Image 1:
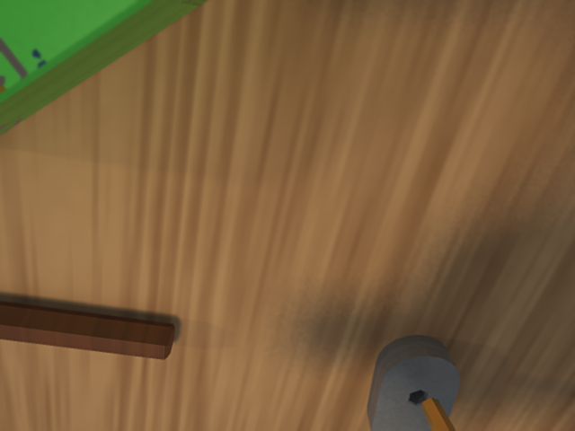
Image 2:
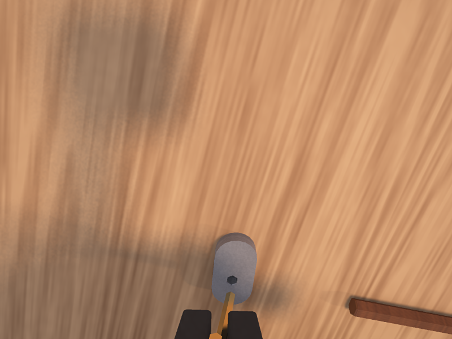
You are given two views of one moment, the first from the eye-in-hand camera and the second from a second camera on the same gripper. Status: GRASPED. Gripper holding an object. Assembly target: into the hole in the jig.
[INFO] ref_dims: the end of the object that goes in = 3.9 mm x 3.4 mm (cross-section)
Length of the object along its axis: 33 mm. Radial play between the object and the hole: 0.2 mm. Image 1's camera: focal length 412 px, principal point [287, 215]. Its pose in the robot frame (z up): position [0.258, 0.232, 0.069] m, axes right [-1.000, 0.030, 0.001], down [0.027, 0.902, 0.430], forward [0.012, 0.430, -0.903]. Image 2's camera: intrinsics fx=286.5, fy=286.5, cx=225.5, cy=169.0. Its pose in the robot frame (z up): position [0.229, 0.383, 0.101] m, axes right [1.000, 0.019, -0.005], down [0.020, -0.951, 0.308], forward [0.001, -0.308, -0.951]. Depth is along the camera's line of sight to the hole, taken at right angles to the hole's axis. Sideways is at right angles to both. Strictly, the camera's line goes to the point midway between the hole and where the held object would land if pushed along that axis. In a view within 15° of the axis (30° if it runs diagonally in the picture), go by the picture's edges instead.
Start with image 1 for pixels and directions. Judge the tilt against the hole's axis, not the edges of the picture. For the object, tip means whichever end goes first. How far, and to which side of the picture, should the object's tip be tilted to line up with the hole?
7.9° to the right

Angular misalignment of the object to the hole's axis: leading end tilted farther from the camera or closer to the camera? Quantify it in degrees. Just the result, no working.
Closer, 5.6°

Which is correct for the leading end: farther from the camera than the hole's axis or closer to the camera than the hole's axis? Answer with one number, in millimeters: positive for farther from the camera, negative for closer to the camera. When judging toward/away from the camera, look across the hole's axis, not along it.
-3

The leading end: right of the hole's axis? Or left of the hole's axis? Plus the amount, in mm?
Right, 2 mm

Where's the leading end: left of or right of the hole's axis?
Right

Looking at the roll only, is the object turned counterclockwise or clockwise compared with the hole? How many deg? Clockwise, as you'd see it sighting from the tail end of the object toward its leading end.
Counterclockwise, 4.3°
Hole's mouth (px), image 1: [418, 398]
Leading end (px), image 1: [428, 403]
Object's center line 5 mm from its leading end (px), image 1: [441, 425]
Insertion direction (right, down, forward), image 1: [0.00, -0.43, 0.90]
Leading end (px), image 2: [230, 295]
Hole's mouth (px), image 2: [231, 280]
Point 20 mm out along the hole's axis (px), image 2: [232, 321]
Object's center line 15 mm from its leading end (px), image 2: [224, 325]
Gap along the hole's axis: 4 mm
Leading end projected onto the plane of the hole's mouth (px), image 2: [230, 287]
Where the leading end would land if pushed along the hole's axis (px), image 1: [422, 386]

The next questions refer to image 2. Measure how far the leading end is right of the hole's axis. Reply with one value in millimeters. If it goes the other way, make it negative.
-1
